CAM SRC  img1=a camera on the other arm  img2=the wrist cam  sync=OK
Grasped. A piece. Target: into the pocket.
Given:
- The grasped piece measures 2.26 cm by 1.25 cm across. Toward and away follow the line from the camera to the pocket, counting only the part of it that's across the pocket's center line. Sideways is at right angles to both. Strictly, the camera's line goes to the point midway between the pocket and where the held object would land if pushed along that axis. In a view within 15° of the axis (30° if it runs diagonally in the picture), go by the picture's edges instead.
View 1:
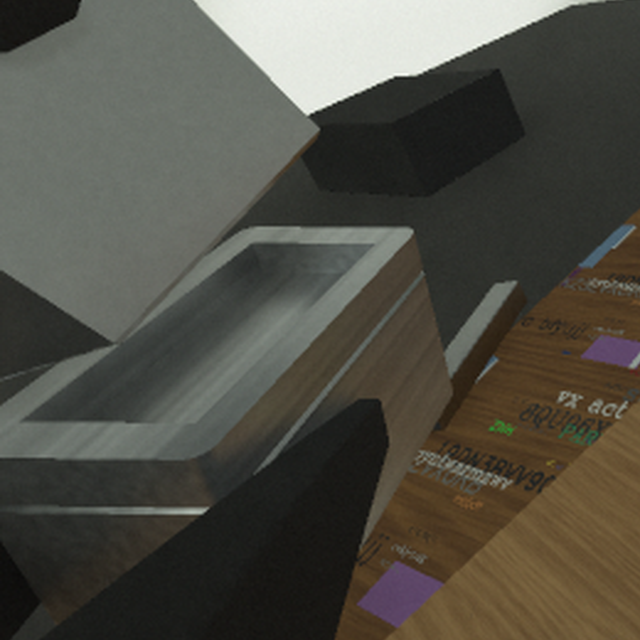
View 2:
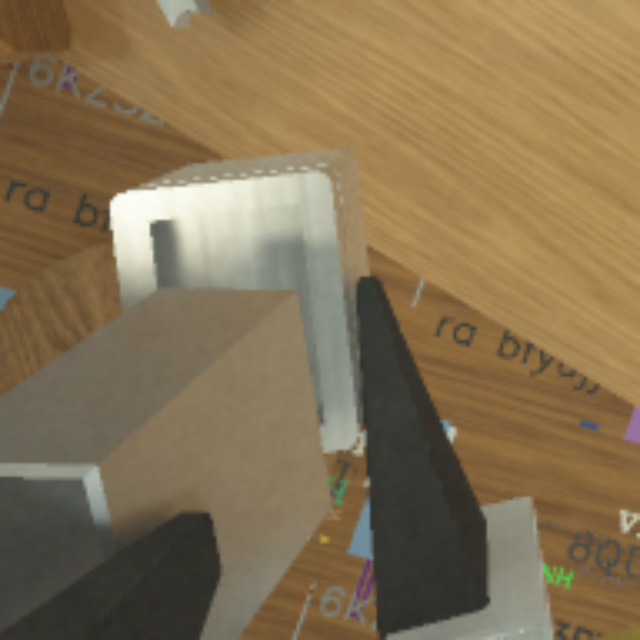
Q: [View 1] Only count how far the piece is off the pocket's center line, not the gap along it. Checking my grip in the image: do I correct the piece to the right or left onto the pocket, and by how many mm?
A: Right, 1.0 mm
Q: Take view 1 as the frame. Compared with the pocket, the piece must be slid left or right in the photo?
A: Right
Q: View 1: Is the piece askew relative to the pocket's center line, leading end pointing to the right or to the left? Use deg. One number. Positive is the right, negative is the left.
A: +23
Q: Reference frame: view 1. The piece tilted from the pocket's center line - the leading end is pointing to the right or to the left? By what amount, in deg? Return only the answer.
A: right, 23°
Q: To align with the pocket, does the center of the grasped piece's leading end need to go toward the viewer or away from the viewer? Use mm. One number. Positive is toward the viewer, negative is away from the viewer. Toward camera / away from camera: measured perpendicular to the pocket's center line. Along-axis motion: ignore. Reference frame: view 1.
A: -4.8
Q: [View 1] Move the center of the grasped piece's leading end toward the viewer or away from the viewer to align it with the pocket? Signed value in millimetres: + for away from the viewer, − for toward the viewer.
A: +4.8
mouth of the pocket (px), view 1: (228, 316)
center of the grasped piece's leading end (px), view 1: (182, 242)
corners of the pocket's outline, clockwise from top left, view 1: (19, 421), (252, 242), (375, 243), (195, 423)
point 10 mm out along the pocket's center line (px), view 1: (192, 223)
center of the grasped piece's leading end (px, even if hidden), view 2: (252, 397)
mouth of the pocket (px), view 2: (239, 326)
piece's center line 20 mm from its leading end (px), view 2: (82, 566)
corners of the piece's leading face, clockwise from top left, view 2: (170, 290), (295, 292), (328, 497), (212, 494)
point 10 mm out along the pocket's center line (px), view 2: (213, 357)
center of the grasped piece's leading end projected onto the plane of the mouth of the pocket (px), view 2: (275, 359)
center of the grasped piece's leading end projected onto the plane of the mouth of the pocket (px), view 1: (225, 348)
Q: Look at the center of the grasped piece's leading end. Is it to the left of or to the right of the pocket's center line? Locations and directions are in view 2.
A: right
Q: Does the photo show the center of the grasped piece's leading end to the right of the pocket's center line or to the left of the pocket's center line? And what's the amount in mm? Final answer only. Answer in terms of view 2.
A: right, 3.2 mm
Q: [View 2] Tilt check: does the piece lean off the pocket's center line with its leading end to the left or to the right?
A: right
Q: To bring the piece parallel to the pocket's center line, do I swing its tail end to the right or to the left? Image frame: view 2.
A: right
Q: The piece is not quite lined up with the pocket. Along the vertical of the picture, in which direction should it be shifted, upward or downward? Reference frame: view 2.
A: Upward
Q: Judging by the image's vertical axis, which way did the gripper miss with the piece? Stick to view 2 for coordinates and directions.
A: Down
